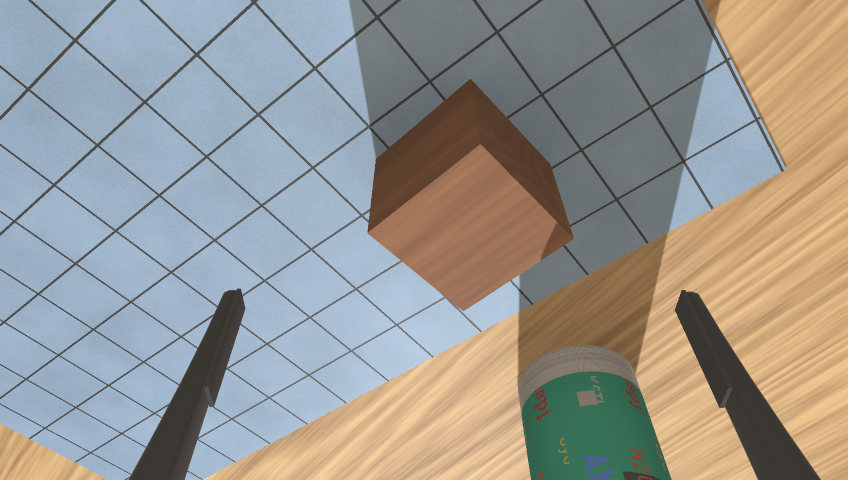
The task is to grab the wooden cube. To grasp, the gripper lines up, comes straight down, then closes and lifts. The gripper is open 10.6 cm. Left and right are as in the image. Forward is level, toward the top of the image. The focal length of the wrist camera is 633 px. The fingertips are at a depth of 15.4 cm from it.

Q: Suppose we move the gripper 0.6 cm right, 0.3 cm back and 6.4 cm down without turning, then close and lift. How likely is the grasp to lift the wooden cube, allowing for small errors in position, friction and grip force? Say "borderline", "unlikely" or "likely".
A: borderline

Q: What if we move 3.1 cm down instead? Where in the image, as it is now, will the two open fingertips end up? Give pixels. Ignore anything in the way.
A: [268, 224] and [642, 225]

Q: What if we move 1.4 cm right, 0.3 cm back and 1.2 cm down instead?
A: [309, 277] and [713, 279]
